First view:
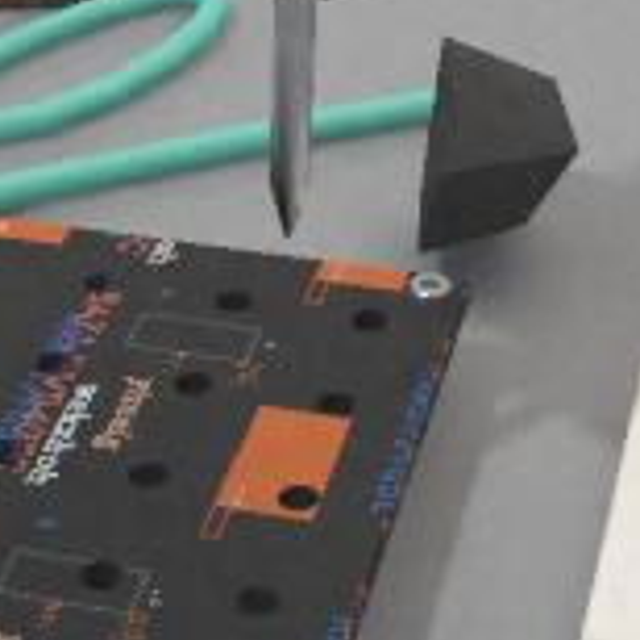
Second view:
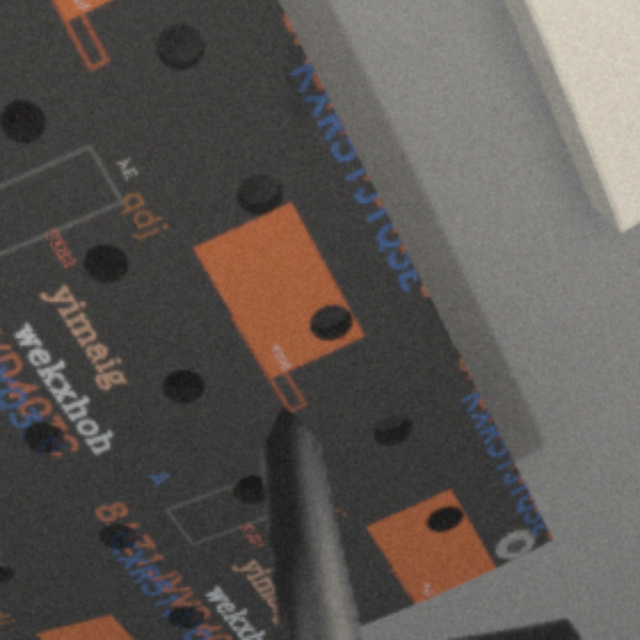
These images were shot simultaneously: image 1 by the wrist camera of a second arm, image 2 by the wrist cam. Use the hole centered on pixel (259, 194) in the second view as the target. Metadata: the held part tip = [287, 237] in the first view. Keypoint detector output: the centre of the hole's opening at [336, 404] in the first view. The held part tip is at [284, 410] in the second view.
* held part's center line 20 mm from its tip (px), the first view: [292, 100]
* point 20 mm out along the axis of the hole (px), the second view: [274, 265]
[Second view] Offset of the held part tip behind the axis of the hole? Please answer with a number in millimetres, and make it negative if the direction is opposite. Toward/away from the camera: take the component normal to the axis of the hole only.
9.5
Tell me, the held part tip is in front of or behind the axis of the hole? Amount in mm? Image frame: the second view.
9.5 mm behind
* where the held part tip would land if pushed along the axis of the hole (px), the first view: [291, 436]
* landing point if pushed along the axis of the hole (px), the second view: [258, 263]
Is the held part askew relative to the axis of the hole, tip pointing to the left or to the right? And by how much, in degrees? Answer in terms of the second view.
0.3° right
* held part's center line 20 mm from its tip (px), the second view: [303, 532]
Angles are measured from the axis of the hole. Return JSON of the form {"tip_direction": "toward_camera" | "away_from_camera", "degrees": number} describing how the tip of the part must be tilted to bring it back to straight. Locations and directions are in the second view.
{"tip_direction": "toward_camera", "degrees": 4.9}
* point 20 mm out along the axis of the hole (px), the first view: [335, 289]
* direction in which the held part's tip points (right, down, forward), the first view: [-0.08, 0.85, 0.53]
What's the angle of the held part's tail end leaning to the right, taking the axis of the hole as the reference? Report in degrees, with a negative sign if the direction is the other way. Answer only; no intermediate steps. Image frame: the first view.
2.2
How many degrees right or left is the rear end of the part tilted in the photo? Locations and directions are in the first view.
2.2° right.
